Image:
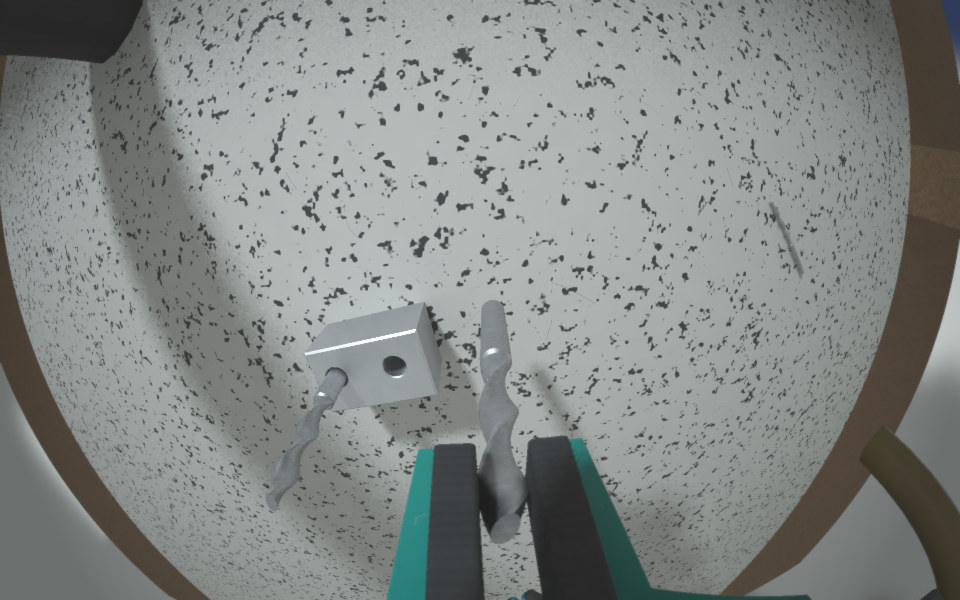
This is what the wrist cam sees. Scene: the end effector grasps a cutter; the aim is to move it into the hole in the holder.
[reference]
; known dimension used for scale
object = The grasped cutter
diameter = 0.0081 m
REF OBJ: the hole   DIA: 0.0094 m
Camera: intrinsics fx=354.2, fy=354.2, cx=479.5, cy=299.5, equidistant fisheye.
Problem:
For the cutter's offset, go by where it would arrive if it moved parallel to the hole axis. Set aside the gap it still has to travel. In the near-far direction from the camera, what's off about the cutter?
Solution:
It's too near the camera.

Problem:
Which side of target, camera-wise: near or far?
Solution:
Near.

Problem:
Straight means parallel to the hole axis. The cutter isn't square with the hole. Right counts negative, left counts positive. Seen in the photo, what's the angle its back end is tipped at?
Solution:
3°

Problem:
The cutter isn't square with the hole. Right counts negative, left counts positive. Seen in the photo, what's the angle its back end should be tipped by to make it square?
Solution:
-3°

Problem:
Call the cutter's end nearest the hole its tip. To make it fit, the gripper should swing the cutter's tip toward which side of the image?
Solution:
Left

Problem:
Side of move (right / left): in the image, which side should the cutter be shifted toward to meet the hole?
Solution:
Left

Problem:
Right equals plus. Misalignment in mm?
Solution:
33 mm
